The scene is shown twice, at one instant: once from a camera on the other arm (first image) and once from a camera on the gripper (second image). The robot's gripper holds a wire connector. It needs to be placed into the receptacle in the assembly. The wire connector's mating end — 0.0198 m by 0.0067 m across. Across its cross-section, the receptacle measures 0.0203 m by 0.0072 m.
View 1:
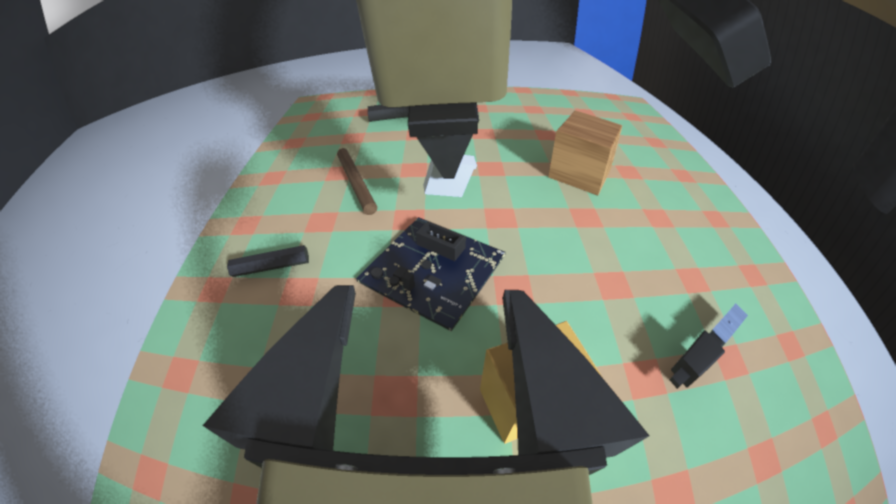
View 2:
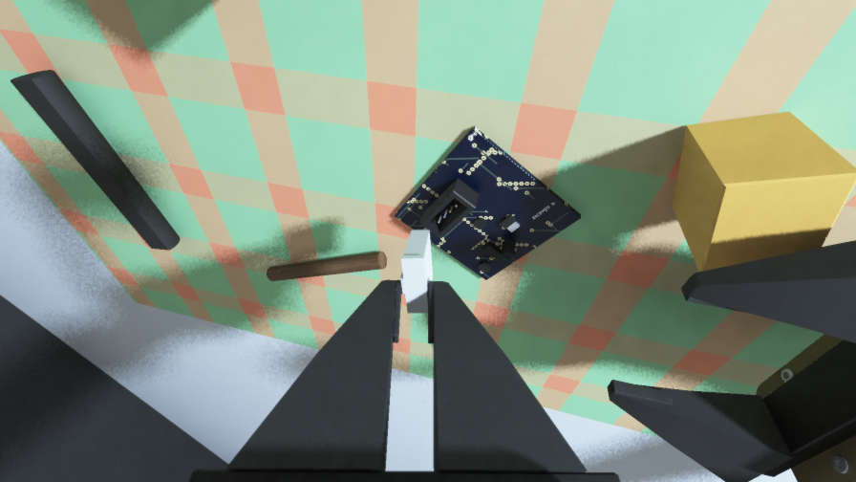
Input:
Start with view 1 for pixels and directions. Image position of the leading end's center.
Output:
(442, 191)
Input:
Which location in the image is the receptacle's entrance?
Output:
(440, 233)
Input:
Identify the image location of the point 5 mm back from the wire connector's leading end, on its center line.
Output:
(444, 184)
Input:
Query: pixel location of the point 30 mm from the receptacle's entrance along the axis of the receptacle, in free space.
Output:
(439, 189)
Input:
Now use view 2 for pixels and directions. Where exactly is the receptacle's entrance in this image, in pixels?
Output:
(446, 216)
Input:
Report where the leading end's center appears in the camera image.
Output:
(422, 253)
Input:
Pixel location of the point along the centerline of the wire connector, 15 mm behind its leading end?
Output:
(417, 274)
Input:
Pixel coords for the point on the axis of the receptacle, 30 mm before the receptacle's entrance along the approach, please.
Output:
(430, 266)
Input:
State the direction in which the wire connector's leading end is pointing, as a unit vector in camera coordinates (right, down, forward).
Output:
[0.09, -0.46, 0.88]
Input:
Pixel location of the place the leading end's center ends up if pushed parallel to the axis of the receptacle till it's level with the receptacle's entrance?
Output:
(437, 212)
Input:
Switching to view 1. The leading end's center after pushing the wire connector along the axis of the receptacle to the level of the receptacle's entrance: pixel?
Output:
(443, 228)
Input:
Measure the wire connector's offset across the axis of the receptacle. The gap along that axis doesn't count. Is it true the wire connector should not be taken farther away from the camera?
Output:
Yes
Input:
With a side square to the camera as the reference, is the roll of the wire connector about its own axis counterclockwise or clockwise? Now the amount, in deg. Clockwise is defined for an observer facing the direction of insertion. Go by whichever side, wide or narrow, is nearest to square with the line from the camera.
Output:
22° counterclockwise
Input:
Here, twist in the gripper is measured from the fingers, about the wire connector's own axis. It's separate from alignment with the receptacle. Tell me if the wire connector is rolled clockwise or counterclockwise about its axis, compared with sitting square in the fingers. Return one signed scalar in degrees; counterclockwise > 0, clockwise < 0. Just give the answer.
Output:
+6
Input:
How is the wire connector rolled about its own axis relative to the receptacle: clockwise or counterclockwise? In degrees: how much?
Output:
42° counterclockwise
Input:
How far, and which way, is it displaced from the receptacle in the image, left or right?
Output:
1.5 mm right
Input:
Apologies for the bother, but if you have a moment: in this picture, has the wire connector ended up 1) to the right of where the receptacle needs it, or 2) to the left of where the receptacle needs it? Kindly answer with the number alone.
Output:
1
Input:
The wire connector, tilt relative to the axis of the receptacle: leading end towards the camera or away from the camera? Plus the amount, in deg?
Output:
8° away
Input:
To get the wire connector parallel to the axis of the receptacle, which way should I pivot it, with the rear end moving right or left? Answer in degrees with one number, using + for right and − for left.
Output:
-16
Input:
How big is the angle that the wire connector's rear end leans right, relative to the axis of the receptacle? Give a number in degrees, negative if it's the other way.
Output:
+16
